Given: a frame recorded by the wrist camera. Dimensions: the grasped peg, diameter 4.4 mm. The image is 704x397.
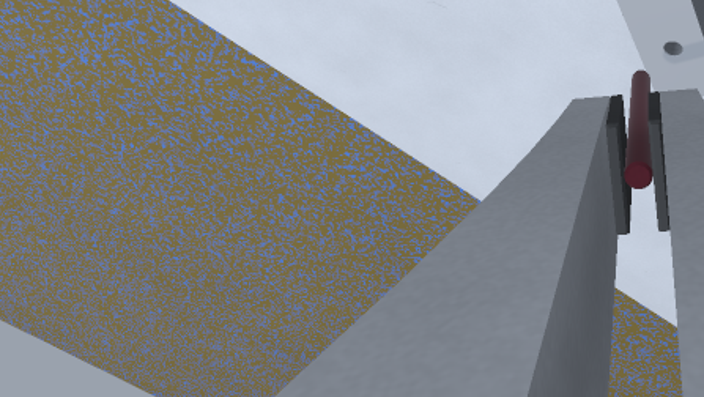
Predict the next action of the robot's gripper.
Tilt the grasped peg's tail end 4 degrees left and 33 degrees farther from the camera, pivoting on its leading end. Move the grasped peg 6.1 mm right and 1.2 mm closer to the camera. Then push it straight in.
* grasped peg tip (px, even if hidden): [641, 78]
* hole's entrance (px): [673, 49]
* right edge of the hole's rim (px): [682, 51]
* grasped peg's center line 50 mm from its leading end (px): [639, 160]
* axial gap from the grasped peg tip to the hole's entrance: 11.3 mm
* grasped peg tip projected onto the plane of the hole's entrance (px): [649, 46]
